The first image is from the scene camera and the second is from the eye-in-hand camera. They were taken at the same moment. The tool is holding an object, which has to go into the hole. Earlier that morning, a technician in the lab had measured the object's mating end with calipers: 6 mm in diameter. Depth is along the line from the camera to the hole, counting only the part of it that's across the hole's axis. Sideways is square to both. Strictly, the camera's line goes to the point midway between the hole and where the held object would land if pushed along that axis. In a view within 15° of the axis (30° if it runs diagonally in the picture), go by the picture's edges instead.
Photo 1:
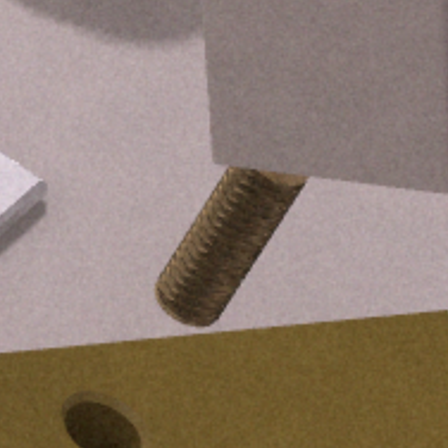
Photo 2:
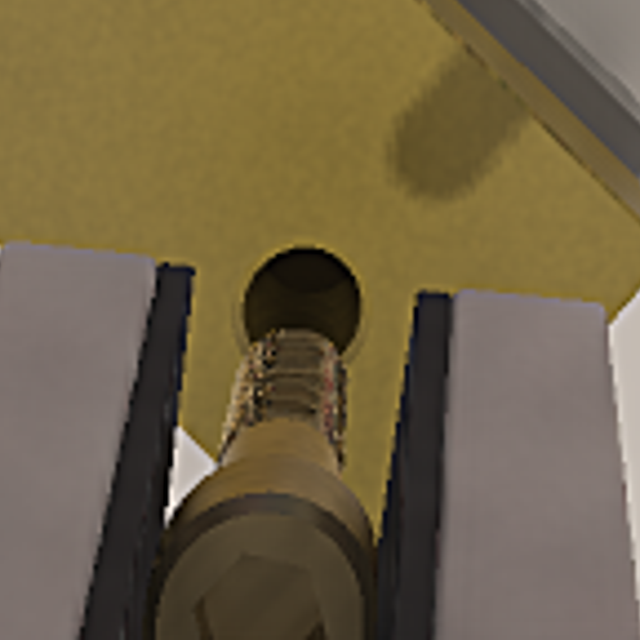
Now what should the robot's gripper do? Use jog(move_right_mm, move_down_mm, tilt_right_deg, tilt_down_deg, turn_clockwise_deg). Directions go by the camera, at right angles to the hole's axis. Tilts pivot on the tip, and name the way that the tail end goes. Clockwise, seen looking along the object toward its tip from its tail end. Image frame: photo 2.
jog(0.0, 0.0, 0, 0, 0)
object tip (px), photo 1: (185, 302)
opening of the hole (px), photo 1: (106, 428)
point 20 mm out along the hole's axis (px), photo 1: (210, 263)
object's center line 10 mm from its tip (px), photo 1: (239, 217)
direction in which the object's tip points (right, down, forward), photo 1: [-0.35, 0.66, 0.67]
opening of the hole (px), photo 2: (302, 311)
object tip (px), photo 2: (291, 384)
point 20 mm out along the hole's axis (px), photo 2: (288, 409)
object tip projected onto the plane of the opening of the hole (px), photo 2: (301, 312)
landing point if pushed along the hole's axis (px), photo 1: (106, 427)

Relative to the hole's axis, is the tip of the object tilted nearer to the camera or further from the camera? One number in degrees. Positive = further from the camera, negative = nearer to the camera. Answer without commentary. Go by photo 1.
0.1
